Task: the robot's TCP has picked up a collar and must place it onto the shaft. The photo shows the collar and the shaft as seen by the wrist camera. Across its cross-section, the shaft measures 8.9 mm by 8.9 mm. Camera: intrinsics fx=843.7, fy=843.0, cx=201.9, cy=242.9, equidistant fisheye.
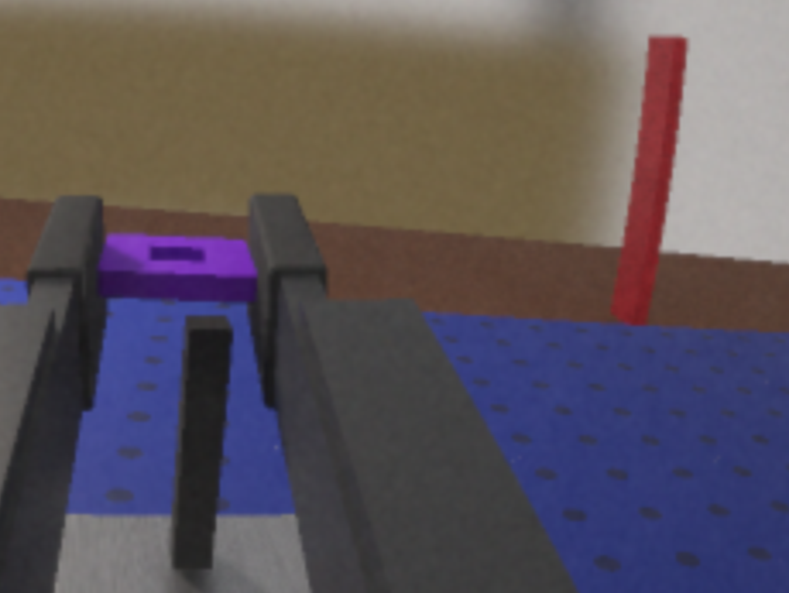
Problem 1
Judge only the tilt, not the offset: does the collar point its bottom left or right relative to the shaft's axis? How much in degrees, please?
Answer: right, 1 deg
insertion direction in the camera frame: [-0.07, 0.97, 0.22]
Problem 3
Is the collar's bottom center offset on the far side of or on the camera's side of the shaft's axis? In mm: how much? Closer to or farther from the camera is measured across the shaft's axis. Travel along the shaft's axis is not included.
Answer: Hard to tell from this view: probably between 9.0 mm to the camera's side and 1.0 mm to the far side. I'd look again from closer, or from another side.
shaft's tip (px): x=208, y=322
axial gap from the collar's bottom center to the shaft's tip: 10.4 mm
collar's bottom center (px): x=176, y=279
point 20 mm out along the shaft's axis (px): x=216, y=227
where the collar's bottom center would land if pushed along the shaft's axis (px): x=172, y=329
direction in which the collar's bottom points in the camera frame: [-0.05, 0.97, 0.23]
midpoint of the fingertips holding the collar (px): x=176, y=256
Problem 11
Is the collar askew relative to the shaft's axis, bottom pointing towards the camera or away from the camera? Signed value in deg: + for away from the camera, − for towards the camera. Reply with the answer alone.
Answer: 0
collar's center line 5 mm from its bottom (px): x=177, y=254
